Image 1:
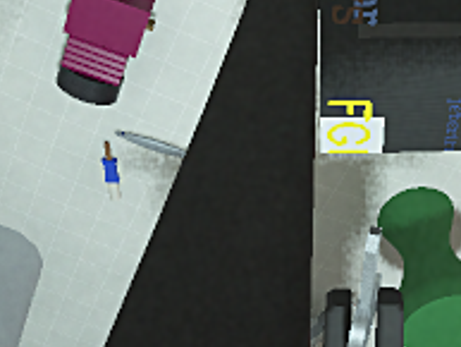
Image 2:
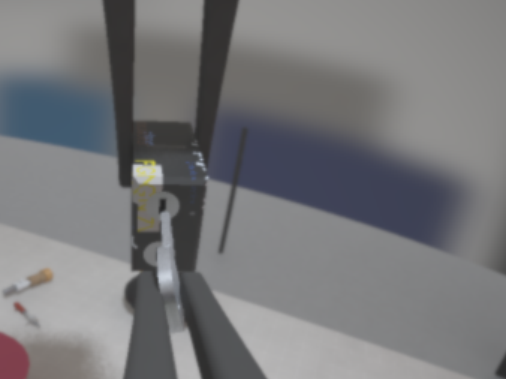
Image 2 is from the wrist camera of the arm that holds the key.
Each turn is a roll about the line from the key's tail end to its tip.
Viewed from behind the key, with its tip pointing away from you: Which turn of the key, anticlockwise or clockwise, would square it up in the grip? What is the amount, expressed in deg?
15° clockwise
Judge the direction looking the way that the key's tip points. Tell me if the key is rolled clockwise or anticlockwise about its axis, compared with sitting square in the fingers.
anticlockwise
